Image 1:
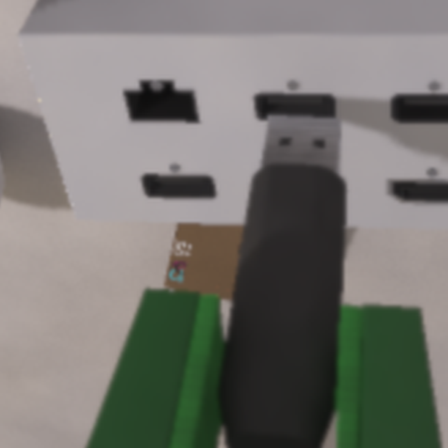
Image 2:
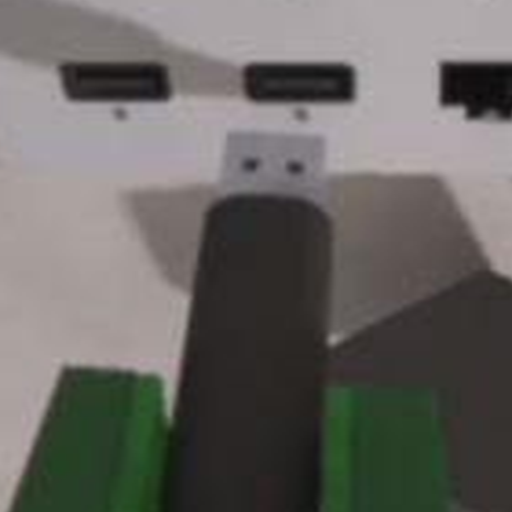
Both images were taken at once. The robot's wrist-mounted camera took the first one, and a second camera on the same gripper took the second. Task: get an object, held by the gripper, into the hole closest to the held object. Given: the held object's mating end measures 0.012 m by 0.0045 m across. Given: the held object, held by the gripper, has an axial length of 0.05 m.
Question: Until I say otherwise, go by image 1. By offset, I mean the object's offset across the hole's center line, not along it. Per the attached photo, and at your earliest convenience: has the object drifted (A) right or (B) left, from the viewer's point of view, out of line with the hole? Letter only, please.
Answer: A
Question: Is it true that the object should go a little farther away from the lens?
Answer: Yes
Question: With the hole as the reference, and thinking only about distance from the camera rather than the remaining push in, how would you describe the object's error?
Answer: Closer to the camera than the target
